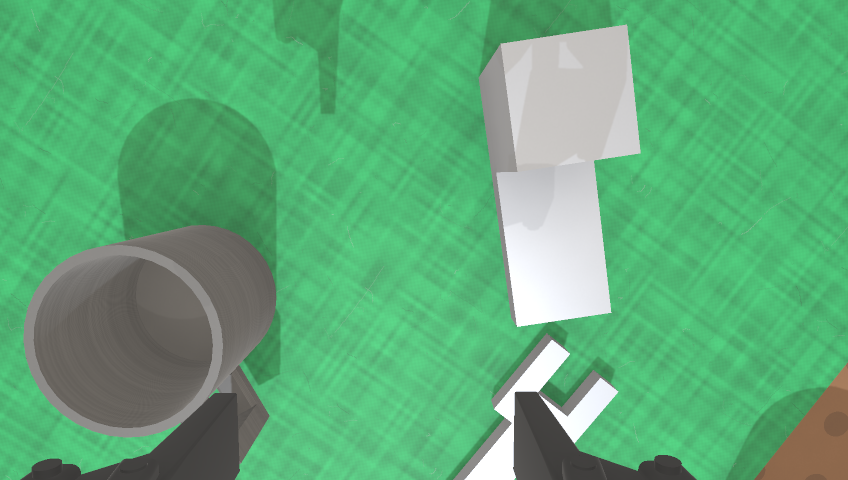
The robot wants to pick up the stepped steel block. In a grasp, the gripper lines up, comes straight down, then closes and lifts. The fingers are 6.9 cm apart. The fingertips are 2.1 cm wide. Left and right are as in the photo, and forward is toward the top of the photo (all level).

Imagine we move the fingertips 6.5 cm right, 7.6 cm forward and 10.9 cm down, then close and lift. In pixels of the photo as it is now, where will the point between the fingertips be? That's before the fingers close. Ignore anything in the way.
[545, 147]

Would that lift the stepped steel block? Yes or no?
Yes

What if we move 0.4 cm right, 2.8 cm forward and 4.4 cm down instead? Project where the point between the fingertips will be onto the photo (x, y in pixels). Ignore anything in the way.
[398, 287]
